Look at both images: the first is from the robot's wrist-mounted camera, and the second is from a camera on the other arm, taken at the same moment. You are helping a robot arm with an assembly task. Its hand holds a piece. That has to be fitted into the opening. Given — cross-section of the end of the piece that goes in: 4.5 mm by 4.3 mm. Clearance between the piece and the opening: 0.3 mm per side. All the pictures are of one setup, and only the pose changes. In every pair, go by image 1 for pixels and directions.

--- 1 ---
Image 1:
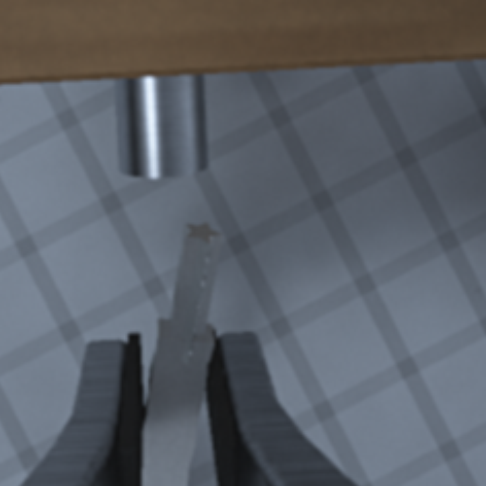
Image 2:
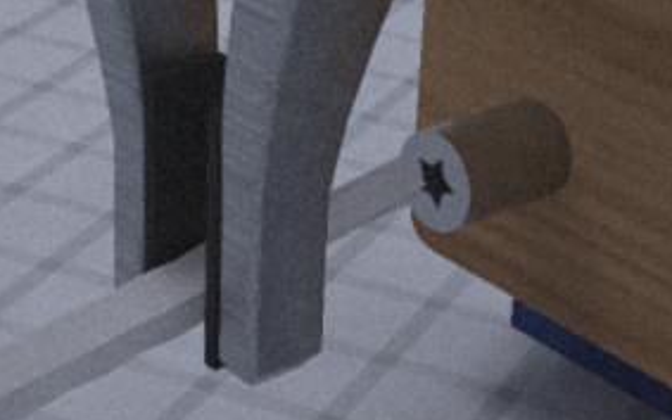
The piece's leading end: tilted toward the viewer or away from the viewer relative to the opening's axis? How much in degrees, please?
toward, 17°
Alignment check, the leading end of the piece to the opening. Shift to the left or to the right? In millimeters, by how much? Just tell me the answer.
left, 4.0 mm
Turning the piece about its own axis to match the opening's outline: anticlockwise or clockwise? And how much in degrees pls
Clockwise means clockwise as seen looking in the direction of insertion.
0°
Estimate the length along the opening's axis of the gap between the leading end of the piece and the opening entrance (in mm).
6.6 mm

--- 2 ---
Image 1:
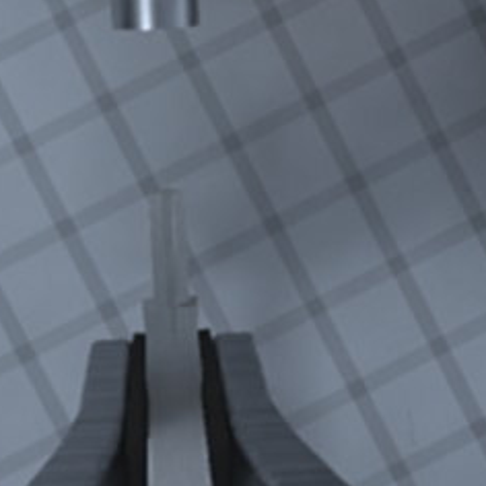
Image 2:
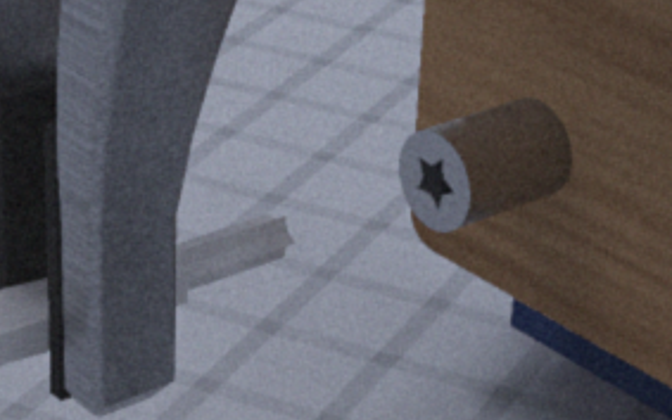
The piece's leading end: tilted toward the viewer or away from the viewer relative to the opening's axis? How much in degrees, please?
0°
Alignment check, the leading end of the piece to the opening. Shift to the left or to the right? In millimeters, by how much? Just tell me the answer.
0.0 mm
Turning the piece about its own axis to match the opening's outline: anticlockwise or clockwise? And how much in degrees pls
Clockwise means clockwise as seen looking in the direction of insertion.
0°
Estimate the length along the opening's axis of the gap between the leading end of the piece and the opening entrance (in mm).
19.9 mm

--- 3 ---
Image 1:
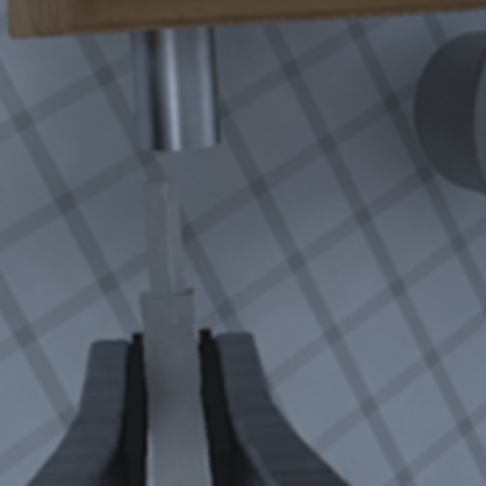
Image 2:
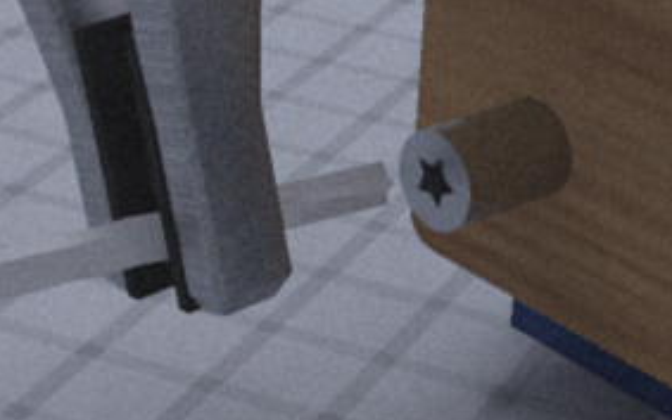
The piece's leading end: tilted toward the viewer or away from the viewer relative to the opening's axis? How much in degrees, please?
away, 4°
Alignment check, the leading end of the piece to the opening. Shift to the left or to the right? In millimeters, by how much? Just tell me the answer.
right, 2.9 mm
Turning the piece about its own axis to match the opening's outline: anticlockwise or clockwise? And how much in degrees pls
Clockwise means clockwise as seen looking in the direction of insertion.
clockwise, 19°
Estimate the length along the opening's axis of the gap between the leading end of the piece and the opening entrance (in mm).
4.4 mm

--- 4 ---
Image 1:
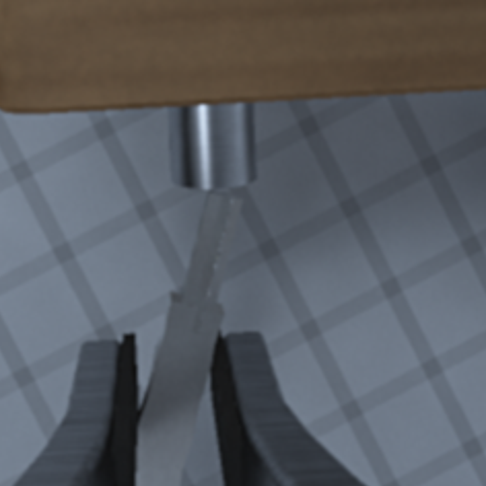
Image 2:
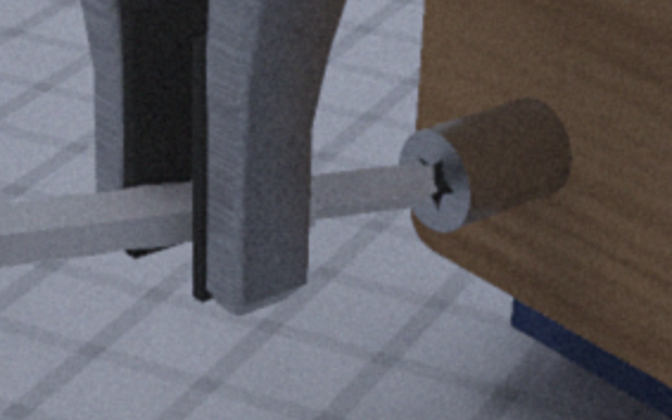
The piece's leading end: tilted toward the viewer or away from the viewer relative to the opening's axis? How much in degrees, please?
away, 3°
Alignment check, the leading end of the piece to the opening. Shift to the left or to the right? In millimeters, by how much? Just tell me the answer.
left, 1.2 mm
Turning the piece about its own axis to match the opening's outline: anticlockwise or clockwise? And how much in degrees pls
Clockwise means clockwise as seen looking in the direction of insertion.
clockwise, 1°
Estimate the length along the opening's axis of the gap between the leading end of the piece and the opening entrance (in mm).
1.8 mm

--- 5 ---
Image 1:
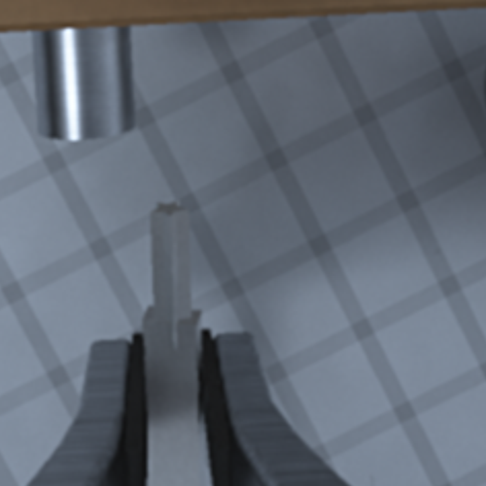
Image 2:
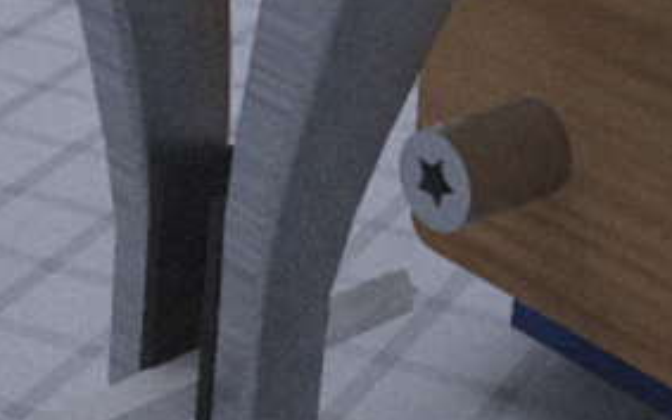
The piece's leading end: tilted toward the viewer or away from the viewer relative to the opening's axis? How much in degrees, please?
toward, 5°
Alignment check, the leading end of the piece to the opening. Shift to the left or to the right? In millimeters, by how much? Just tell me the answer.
left, 8.7 mm
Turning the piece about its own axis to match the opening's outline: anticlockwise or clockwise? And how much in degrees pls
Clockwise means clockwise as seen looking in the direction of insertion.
clockwise, 14°
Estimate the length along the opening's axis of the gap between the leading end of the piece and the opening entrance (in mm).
11.0 mm

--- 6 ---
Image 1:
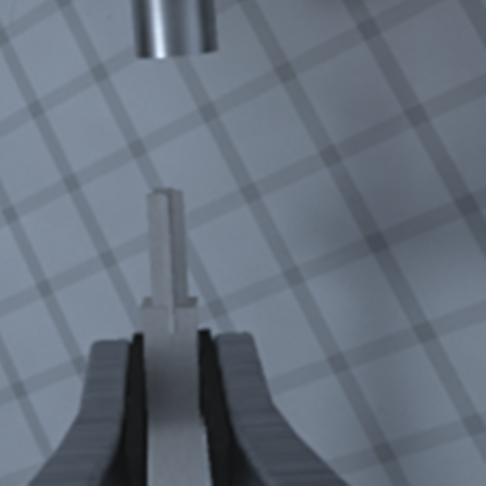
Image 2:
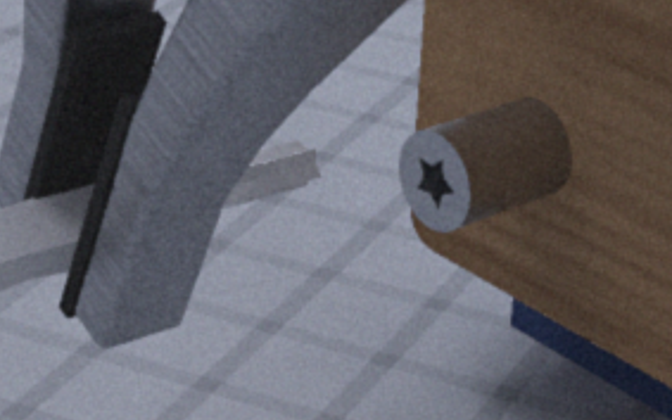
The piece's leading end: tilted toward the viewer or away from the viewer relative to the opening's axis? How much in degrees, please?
0°
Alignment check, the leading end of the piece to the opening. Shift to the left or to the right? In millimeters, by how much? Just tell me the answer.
right, 3.1 mm
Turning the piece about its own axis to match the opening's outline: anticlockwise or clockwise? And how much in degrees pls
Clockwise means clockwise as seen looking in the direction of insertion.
anticlockwise, 14°
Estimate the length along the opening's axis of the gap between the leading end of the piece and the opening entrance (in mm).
16.1 mm
